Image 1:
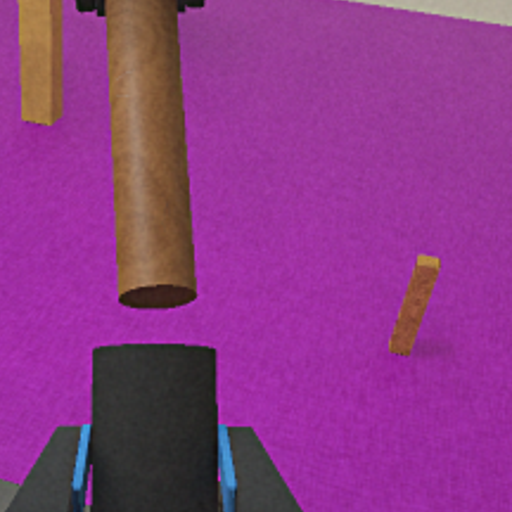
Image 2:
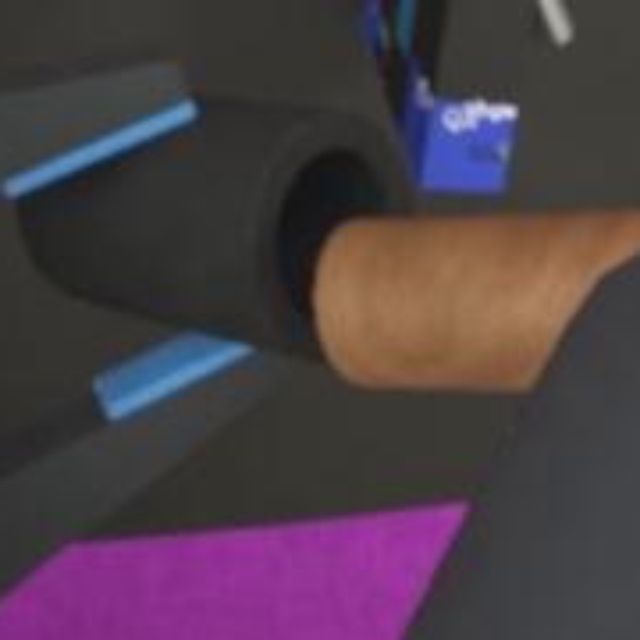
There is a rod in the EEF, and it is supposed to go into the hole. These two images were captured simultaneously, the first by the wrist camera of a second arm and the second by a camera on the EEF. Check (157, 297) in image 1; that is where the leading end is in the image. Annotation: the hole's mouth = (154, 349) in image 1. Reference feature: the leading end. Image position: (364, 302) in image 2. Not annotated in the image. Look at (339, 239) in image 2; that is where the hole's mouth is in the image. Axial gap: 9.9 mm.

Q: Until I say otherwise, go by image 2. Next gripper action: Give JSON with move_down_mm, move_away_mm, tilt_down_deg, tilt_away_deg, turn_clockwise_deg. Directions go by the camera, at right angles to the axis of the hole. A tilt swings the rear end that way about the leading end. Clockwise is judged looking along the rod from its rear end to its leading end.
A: {"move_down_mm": -5.9, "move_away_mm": 6.0, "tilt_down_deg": 8, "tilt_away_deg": -5, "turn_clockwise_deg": 0}
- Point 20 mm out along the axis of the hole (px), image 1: (154, 258)
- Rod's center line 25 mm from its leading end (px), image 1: (151, 186)
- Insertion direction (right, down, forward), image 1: [0.00, 1.00, -0.09]
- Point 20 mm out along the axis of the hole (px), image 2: (485, 263)
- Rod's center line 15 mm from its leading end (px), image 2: (490, 303)
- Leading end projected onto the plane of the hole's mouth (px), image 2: (294, 288)
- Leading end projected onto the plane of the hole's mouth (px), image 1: (157, 345)
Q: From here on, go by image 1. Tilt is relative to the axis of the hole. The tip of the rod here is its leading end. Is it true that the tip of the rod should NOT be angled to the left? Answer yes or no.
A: no
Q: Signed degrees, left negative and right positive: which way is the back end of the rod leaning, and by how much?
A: -3°
